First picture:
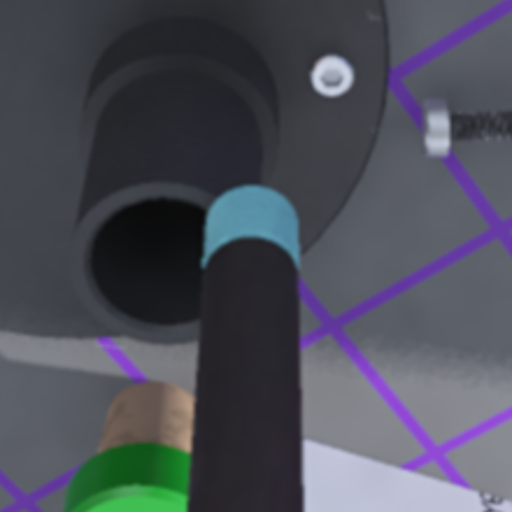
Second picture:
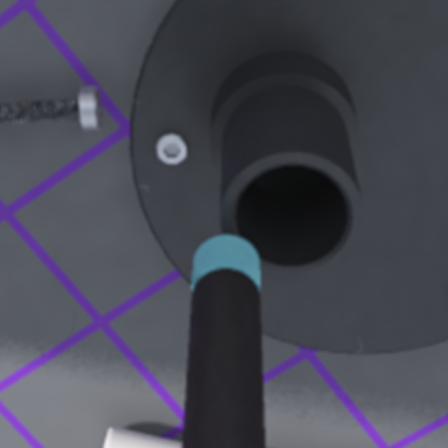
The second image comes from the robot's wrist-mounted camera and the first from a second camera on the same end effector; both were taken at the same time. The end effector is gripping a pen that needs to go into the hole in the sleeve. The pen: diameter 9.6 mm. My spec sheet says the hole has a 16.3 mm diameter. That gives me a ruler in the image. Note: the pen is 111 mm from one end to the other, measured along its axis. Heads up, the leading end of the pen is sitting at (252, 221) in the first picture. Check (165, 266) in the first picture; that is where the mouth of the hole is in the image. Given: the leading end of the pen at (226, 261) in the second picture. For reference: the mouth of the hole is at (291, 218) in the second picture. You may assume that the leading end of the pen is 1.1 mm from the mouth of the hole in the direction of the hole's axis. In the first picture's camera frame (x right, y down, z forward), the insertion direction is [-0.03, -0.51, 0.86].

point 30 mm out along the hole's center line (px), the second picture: (301, 322)
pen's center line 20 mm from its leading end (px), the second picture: (225, 331)
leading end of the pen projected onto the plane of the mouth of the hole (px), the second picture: (226, 258)

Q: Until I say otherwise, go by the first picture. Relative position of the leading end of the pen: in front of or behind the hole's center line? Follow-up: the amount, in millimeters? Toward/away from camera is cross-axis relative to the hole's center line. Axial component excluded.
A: 7.0 mm in front

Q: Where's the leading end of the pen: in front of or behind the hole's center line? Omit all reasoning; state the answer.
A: in front
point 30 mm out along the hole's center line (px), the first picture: (146, 437)

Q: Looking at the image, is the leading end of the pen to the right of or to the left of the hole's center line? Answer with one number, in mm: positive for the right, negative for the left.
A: +9.0
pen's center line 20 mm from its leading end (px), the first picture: (249, 326)
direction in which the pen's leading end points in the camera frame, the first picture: [-0.03, -0.51, 0.86]
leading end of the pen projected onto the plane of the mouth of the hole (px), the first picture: (252, 216)
